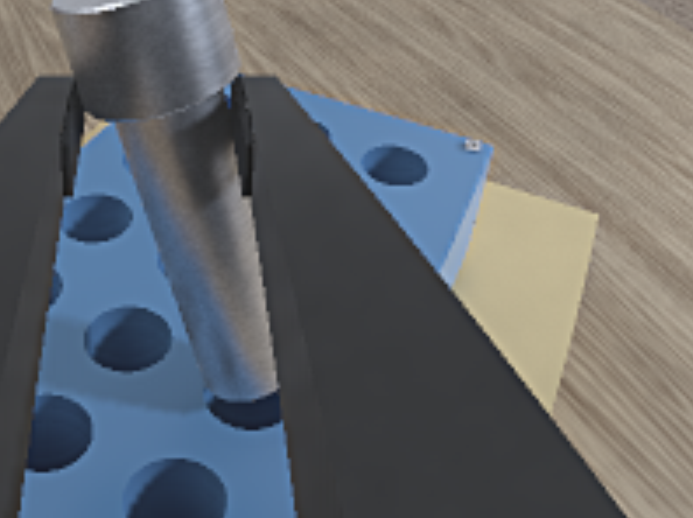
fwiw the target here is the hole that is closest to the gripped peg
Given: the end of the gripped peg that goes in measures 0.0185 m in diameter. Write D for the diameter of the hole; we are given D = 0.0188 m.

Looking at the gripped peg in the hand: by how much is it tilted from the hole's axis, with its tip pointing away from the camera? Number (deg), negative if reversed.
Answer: -7

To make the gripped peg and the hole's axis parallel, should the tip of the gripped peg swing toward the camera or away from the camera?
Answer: away

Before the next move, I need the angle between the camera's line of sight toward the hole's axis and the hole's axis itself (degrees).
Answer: 38

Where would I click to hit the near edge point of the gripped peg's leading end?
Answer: (247, 400)

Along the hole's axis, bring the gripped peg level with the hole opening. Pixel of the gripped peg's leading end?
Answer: (250, 385)

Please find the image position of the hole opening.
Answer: (250, 392)

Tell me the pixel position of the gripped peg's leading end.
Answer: (251, 374)

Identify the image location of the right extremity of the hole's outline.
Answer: (297, 395)

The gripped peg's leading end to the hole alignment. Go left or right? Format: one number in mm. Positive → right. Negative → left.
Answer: 0.3

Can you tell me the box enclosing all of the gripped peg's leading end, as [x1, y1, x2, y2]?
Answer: [215, 349, 287, 400]

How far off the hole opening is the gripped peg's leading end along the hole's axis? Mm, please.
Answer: 3.8 mm

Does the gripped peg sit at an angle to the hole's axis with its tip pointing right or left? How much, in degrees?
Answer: 16° right

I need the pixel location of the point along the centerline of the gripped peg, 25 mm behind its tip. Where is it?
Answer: (221, 275)
